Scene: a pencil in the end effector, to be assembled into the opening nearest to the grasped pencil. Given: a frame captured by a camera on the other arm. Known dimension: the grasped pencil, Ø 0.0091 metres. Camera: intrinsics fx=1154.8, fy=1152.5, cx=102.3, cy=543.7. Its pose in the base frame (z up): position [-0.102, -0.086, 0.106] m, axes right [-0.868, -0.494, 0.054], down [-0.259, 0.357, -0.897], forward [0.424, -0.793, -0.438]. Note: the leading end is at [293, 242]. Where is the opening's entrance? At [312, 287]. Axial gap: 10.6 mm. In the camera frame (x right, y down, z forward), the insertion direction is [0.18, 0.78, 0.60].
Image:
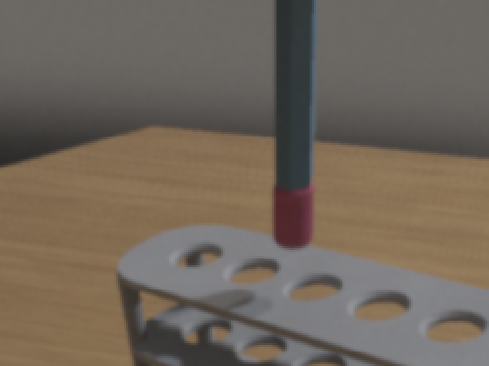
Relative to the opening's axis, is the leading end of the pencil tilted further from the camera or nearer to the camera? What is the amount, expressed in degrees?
further, 2 degrees

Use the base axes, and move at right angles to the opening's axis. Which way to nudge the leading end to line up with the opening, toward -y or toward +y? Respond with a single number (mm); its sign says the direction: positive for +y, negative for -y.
0.6

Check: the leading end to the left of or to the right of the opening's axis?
left

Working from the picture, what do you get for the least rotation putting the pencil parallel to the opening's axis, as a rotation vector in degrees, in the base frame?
[0, 5, -2]

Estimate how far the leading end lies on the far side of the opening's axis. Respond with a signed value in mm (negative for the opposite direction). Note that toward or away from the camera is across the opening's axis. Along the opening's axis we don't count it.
2.1

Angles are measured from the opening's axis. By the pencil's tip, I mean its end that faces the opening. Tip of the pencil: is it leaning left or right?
Left.

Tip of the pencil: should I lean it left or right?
Right.
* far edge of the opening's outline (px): [311, 276]
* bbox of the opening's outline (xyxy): [287, 275, 338, 299]
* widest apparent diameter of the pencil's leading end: 32 px
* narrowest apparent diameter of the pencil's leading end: 14 px
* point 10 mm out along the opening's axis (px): [309, 246]
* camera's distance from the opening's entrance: 27.7 cm
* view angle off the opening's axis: 64 degrees
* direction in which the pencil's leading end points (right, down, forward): [0.10, 0.76, 0.64]
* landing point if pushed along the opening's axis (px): [296, 285]
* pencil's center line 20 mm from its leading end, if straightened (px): [286, 155]
